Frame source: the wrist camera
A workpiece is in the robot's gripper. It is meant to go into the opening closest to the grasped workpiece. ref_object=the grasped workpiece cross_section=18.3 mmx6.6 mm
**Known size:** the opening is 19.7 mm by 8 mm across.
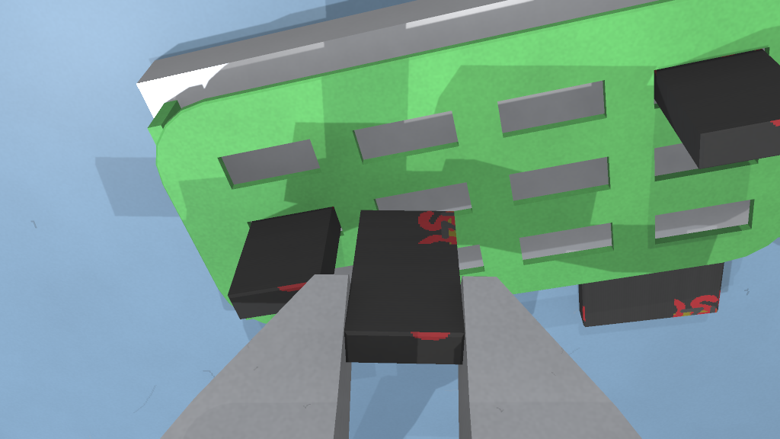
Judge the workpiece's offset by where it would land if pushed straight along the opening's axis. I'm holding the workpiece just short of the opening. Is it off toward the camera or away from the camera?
It's off toward the camera.

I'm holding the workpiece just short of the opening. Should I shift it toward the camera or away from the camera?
I should shift it away from the camera.

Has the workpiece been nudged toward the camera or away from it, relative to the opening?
Toward it

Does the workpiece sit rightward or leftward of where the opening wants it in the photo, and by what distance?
Leftward, 3.3 mm

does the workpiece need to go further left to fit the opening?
no

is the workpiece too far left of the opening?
yes

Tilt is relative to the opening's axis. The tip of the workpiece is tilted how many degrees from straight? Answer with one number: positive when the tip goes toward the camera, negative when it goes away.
-4°

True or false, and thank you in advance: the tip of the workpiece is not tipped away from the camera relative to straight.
False

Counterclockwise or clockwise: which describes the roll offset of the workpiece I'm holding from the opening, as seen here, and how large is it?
Clockwise, 13°.
